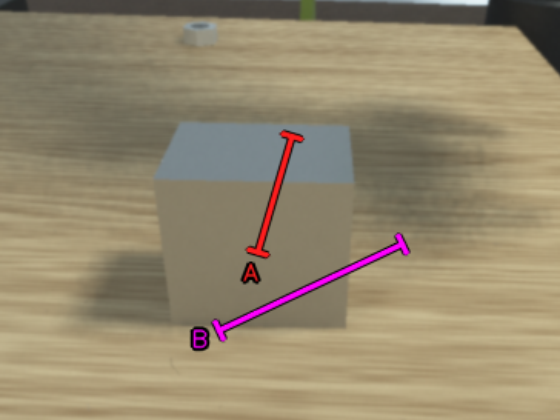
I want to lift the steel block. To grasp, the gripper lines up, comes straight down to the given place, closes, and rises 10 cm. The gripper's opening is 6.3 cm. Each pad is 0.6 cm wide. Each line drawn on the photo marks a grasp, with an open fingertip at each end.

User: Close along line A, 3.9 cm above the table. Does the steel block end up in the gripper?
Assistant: Yes
